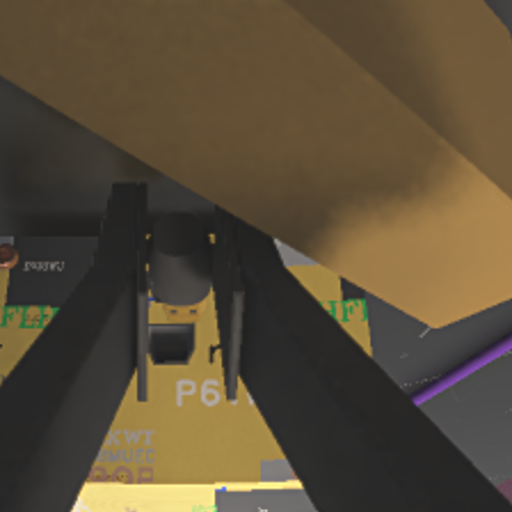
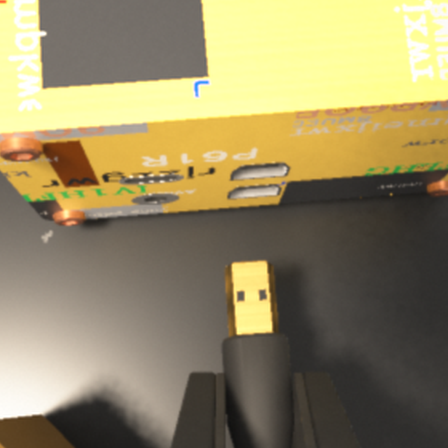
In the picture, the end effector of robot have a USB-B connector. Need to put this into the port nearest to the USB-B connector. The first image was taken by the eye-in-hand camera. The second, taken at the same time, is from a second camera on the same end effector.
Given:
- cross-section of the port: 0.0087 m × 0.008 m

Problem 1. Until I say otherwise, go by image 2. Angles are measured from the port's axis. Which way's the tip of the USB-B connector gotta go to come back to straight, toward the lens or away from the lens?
Toward
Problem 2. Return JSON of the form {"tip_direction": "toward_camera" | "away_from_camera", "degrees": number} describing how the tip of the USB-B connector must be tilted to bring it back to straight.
{"tip_direction": "toward_camera", "degrees": 6.2}
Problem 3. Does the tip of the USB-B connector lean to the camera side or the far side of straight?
It leans to the far side, by 6.2°.
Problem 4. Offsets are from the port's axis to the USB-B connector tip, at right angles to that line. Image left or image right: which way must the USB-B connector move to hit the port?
Image right
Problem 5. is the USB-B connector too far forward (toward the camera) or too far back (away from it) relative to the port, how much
too far back, 1.1 mm
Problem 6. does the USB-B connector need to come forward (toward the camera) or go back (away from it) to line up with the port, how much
forward, 1.1 mm
